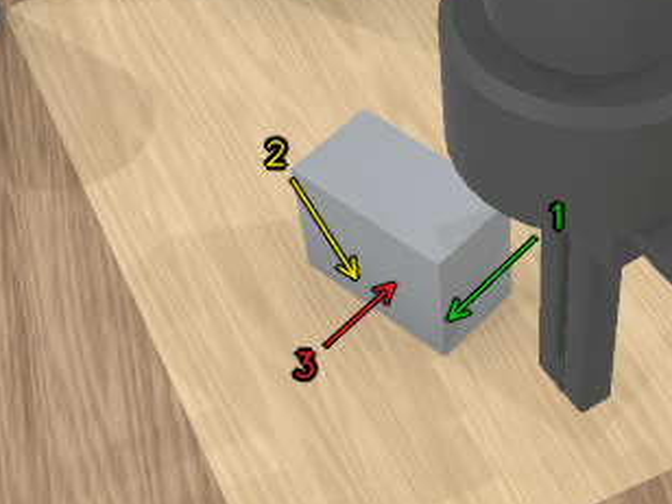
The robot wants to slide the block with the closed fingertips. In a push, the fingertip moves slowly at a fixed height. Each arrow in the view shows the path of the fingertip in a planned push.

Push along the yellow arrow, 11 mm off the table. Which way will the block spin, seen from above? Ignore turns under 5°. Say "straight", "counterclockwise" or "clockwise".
counterclockwise
